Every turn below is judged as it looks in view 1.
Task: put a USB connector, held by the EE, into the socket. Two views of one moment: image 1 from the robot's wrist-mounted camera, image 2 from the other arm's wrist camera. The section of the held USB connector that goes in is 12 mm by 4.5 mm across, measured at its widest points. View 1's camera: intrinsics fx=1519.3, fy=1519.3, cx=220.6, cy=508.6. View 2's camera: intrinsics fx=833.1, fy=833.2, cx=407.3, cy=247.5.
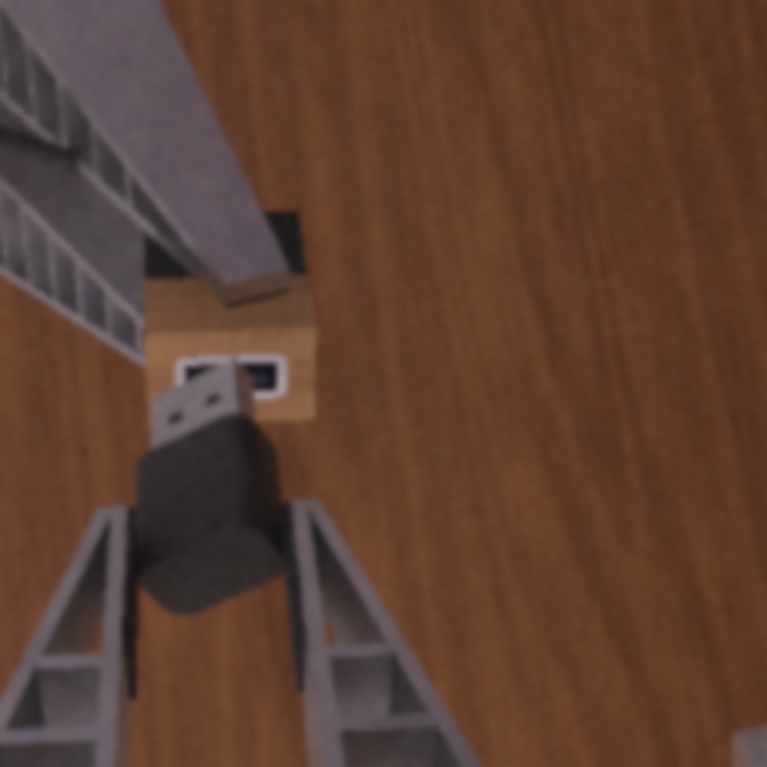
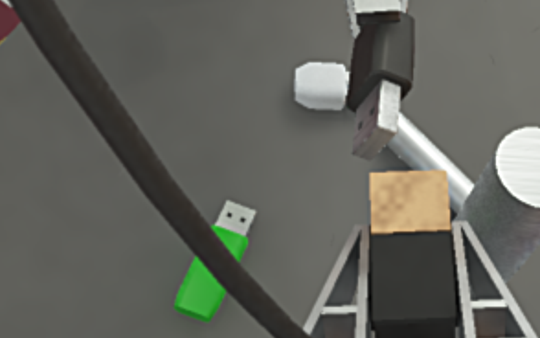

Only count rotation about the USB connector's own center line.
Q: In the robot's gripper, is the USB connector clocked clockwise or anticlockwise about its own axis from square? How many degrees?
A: Anticlockwise, 30 degrees
